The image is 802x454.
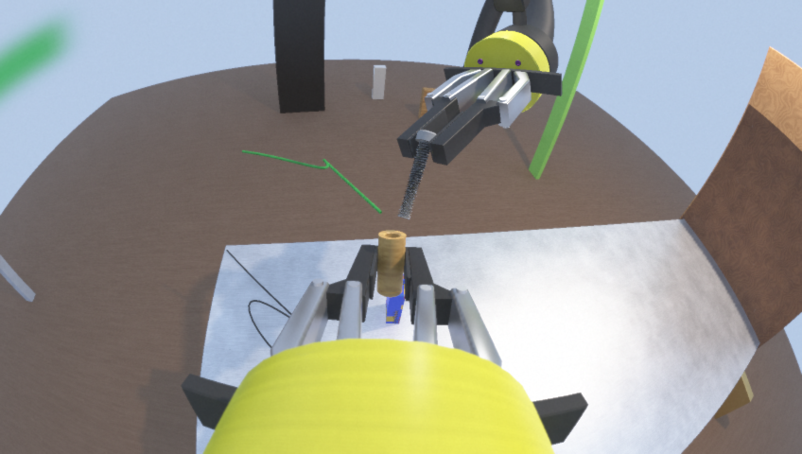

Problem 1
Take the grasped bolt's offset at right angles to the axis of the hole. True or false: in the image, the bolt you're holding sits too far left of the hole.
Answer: False
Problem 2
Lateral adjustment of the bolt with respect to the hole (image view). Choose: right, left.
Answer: Left
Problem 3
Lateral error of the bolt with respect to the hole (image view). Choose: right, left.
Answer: Right
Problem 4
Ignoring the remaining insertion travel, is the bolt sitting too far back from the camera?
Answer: Yes.
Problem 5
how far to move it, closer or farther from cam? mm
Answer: closer, 7.0 mm
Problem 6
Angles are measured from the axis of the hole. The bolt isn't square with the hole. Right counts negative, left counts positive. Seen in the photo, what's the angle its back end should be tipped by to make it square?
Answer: 13°
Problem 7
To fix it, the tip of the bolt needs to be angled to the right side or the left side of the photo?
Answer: It needs to be angled to the right side.
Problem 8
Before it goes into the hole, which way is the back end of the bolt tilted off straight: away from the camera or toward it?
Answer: The back end is tilted 12° away from the camera.
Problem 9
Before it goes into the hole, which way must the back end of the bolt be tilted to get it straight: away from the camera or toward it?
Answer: The back end must be tilted 12° toward the camera.
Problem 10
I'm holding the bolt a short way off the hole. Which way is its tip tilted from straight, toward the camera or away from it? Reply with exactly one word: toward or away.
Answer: toward
